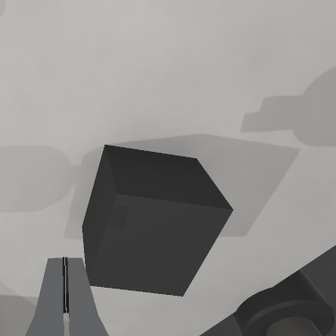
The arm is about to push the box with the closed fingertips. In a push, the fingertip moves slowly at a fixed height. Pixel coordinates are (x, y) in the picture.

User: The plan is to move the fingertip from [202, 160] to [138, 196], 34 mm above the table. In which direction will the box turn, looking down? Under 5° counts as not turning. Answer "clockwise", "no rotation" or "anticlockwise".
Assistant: anticlockwise

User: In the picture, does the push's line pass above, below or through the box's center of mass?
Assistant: Above it

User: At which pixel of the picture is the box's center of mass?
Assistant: [143, 219]

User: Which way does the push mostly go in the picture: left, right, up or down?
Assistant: left
